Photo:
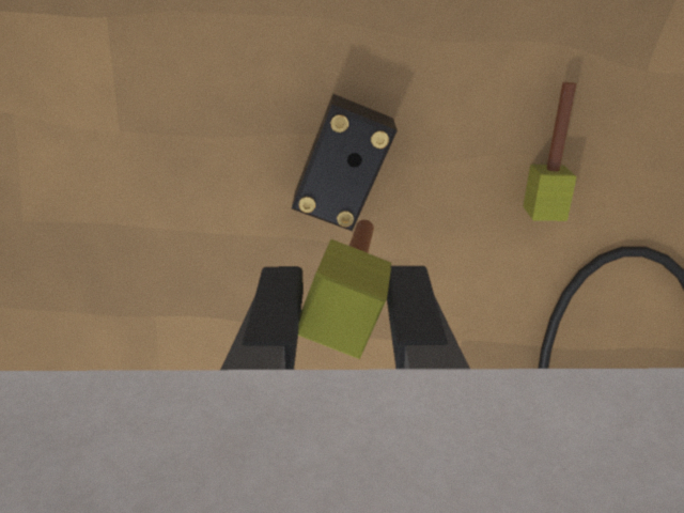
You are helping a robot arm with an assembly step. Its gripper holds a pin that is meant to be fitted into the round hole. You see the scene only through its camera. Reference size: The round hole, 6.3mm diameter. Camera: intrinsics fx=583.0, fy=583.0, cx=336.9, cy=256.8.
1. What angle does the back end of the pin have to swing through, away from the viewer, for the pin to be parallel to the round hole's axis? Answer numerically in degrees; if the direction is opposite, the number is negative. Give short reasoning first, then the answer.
Tip at [364, 228]
50 mm back along its center line: [343, 300]
If it were straight, that would be at [372, 317]
The difference has a component of 17.3 px toward the viewer
At about 3.83 px/mm, that's 17.3 / 3.83 = 4.5 mm
Its back end leans asin(4.5 / 50) = 5° that way, so its tip points away from the viewer
=> 5
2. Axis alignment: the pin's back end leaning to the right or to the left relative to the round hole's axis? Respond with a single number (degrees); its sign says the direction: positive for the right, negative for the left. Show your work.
Tip at [364, 228]
50 mm back along its center line: [343, 300]
If it were straight, that would be at [372, 317]
The difference has a component of 27.6 px to the left
At about 4.48 px/mm, that's 27.6 / 4.48 = 6.2 mm
Its back end leans asin(6.2 / 50) = 7° that way, so its tip points to the right
=> -7
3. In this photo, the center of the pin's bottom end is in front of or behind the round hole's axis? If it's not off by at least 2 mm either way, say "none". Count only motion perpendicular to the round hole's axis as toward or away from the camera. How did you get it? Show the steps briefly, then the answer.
Tip at [364, 228], round hole at [354, 160]
Gap along the axis ≈ 70.6 mm
Pushed straight in, it lands at [358, 159]
Its miss has a component of 0.5 px toward the viewer
Scale that way ≈ 2.36 px/mm
Offset = 0.5 / 2.36 = 0.2 mm
=> none
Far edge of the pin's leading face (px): [365, 237]
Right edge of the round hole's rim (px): [362, 159]
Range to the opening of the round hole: 24.3 cm
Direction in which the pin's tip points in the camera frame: [0.14, -0.37, 0.92]
